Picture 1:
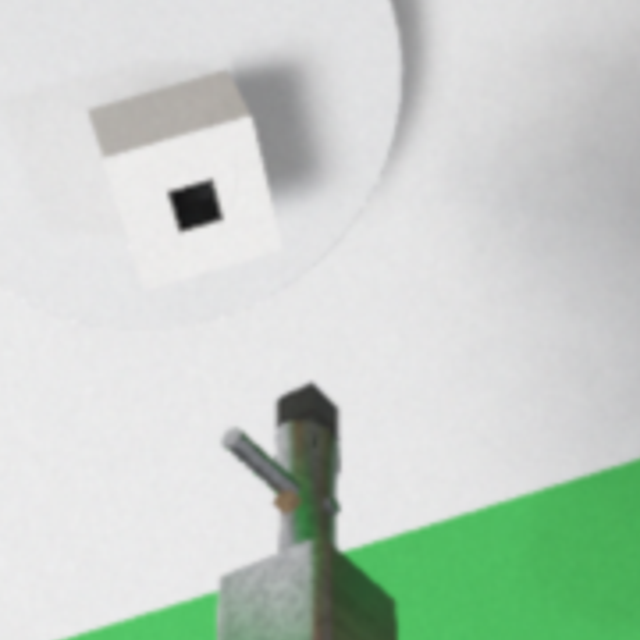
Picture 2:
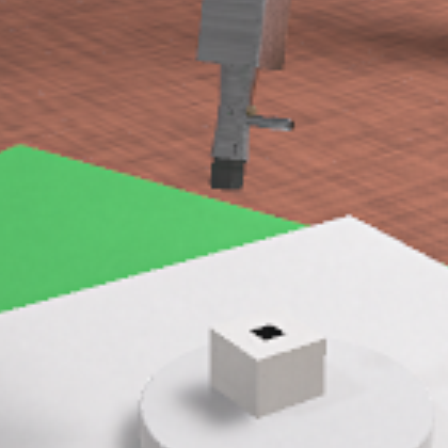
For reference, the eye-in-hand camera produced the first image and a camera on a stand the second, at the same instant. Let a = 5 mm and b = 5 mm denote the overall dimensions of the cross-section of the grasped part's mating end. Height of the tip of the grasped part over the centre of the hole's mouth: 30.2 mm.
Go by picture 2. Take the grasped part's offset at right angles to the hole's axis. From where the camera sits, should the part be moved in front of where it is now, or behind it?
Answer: in front

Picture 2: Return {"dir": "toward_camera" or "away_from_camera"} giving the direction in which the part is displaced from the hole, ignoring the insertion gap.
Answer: {"dir": "away_from_camera"}

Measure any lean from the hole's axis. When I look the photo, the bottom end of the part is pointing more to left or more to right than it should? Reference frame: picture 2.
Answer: left

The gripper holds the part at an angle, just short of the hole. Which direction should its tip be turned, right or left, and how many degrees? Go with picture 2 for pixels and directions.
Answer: Right, 6 degrees

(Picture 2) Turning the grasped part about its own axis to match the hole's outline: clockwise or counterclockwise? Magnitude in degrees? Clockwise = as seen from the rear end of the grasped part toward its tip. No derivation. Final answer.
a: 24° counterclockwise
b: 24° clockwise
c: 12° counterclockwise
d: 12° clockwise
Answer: b

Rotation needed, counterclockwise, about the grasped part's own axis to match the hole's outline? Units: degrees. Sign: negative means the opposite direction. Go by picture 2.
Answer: -24

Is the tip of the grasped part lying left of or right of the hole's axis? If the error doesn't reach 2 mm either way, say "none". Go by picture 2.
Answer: left

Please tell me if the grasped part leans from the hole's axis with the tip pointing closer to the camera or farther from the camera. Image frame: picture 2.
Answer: closer

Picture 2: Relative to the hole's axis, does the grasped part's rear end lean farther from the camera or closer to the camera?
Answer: farther

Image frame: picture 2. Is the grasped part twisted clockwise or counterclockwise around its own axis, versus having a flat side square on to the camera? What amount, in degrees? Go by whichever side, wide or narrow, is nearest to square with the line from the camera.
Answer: Hard to tell from this view: probably between 68° clockwise and 7° clockwise. I'd look again from closer, or from another side.
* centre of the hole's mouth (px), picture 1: (195, 206)
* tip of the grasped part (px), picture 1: (307, 399)
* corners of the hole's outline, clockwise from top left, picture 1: (166, 191), (213, 177), (224, 220), (178, 234)
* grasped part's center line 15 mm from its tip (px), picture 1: (308, 509)
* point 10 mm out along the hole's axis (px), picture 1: (212, 246)
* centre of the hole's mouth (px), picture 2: (267, 332)
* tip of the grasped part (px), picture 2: (225, 189)
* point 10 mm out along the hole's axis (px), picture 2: (268, 289)
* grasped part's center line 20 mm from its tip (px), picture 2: (236, 91)
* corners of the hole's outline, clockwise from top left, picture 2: (248, 330), (270, 323), (286, 334), (264, 341)
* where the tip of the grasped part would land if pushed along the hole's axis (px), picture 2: (225, 320)
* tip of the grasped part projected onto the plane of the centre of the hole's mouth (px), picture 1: (249, 264)
